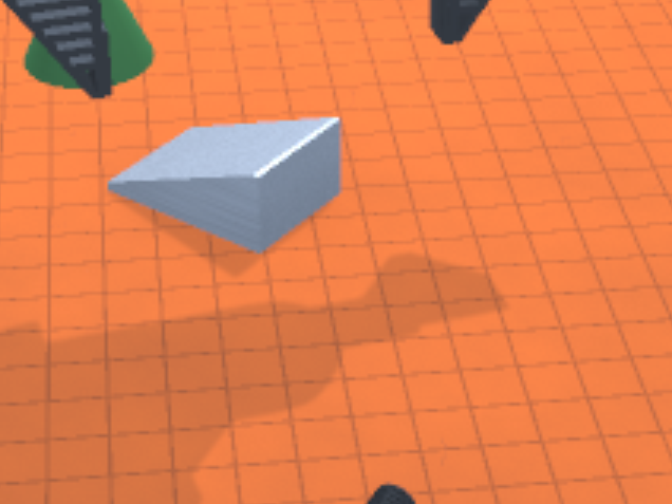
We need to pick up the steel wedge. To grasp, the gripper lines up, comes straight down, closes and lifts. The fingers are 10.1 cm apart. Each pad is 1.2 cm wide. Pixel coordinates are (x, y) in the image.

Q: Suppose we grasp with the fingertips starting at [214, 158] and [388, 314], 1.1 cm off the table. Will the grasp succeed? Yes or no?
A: No
